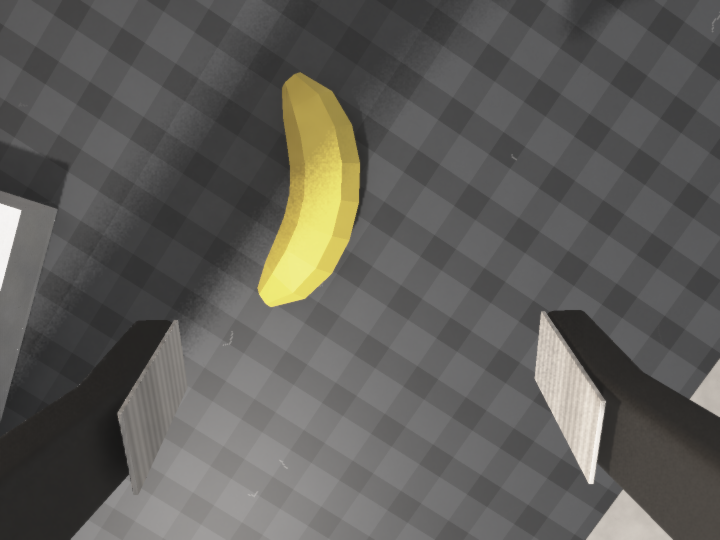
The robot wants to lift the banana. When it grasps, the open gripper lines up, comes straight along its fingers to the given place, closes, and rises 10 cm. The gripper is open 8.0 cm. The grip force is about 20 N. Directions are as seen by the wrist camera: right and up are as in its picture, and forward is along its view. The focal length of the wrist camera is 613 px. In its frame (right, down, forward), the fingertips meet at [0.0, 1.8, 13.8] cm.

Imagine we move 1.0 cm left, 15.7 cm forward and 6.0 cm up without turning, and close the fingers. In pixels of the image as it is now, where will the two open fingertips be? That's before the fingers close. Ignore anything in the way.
[255, 185] and [421, 181]

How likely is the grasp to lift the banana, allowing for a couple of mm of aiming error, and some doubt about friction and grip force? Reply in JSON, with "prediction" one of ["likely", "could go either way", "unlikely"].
{"prediction": "likely"}
